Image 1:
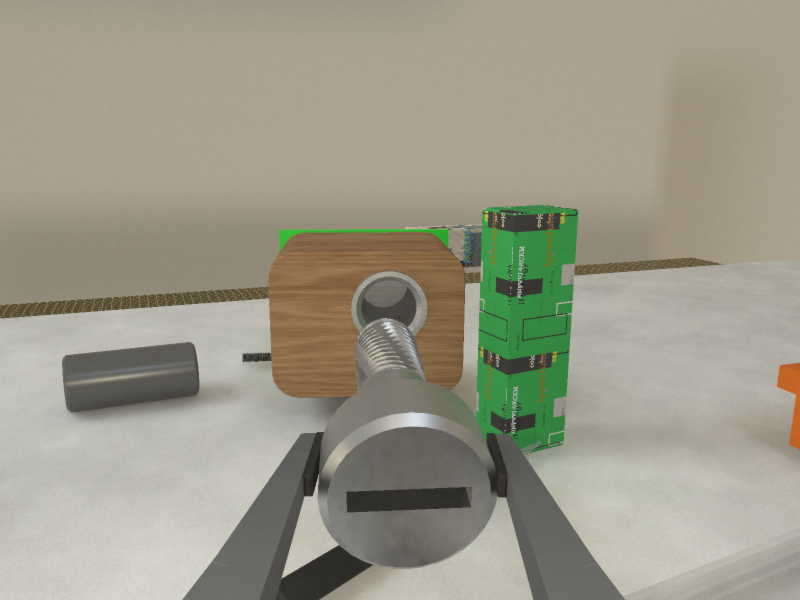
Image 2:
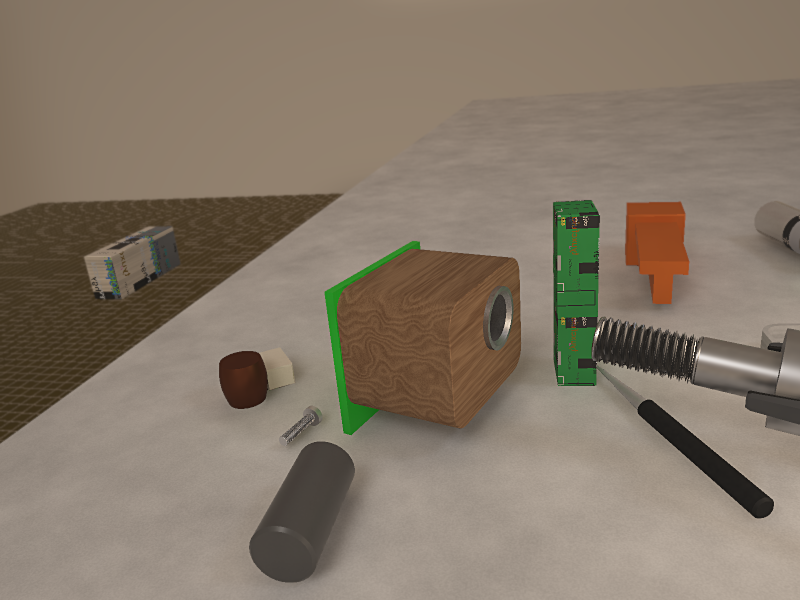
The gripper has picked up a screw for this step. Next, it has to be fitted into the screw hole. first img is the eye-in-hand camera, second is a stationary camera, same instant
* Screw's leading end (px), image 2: (597,338)
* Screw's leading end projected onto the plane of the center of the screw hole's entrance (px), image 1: (379,312)

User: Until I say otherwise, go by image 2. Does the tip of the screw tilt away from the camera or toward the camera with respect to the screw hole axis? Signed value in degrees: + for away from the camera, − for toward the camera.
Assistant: -3
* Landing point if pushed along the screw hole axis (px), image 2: (498,324)

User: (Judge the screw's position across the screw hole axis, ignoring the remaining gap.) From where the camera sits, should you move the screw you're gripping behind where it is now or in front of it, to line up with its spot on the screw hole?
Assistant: Behind

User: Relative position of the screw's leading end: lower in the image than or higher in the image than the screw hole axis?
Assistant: Lower

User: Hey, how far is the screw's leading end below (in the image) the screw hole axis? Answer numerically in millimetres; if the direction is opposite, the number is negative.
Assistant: 2.7
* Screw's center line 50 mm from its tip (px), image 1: (397,419)
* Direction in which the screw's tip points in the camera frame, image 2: [-0.87, -0.19, 0.46]
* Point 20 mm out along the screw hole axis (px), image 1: (392,322)

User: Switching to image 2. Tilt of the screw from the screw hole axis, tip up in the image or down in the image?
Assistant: Up
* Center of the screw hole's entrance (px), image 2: (501,318)
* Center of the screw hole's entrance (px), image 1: (389,308)
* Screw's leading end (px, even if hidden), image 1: (385,345)
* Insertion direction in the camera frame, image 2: [-0.86, -0.12, 0.50]
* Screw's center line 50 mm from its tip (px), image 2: (727,367)

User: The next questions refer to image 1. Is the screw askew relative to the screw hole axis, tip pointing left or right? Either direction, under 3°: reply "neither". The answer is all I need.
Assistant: neither

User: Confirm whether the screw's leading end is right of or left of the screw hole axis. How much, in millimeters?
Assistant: Left, 3.8 mm

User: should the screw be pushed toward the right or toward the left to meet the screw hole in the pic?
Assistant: toward the right
